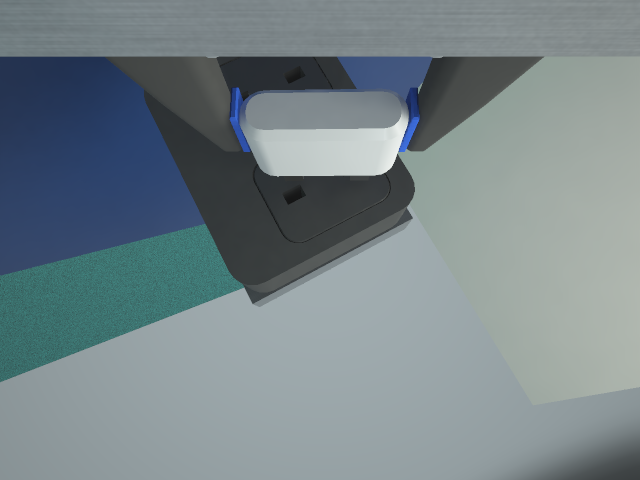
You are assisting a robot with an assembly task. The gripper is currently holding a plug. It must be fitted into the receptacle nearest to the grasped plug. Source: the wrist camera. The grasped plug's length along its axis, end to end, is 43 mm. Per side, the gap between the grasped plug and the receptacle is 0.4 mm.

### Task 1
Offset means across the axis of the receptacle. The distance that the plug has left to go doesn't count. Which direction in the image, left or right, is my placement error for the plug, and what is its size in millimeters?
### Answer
Right, 1.8 mm

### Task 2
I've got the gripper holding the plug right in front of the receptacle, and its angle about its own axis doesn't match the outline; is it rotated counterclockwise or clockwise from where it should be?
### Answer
It's rotated 28.4° clockwise from where it should be.
